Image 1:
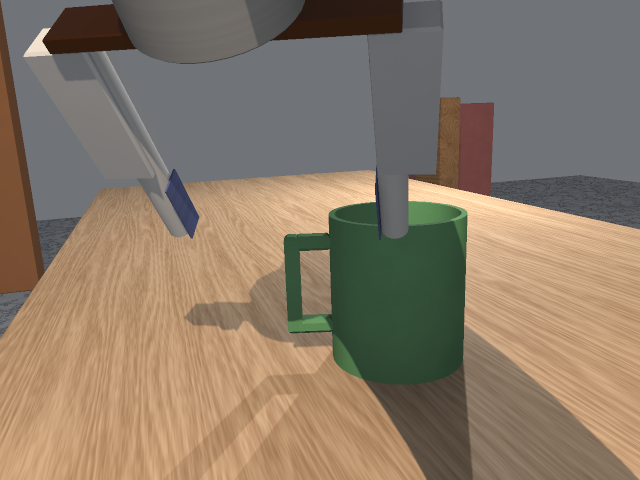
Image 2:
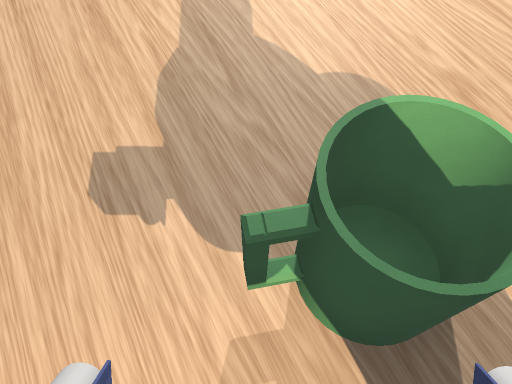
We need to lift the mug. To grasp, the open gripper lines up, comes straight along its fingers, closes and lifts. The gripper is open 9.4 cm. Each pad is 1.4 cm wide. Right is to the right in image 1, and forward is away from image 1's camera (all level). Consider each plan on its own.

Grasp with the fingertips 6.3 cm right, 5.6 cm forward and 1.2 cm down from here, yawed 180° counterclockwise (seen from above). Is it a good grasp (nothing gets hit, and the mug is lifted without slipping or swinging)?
Yes.

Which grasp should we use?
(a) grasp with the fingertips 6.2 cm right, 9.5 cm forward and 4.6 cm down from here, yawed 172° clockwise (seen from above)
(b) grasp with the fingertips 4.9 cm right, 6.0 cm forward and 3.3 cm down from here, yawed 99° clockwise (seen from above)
(b)

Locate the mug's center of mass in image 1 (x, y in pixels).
(387, 295)

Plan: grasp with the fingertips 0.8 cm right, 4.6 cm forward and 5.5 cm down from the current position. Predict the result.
A finger hits the mug on the way in.

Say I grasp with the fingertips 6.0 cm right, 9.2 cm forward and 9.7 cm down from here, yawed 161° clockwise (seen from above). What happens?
A finger hits the table on the way in.

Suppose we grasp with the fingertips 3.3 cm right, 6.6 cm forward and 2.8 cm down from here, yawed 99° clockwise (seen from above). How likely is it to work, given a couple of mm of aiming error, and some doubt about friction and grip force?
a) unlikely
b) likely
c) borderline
b

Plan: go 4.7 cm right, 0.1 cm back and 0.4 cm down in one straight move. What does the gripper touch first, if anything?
Nothing

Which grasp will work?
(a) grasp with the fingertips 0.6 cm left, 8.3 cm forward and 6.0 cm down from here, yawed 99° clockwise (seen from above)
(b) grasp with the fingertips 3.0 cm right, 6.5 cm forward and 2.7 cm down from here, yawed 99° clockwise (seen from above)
(b)

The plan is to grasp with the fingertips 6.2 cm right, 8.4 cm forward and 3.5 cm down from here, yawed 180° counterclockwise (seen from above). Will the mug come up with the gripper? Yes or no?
No

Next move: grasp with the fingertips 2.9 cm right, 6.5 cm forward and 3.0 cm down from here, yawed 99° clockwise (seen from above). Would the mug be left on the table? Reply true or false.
false

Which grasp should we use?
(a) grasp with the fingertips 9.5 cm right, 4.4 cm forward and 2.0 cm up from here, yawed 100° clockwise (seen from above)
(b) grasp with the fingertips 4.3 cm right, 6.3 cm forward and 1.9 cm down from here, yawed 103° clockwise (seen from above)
(b)

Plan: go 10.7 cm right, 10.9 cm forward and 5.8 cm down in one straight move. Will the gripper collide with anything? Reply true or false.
true

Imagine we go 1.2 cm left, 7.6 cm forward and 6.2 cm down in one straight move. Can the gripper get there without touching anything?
No
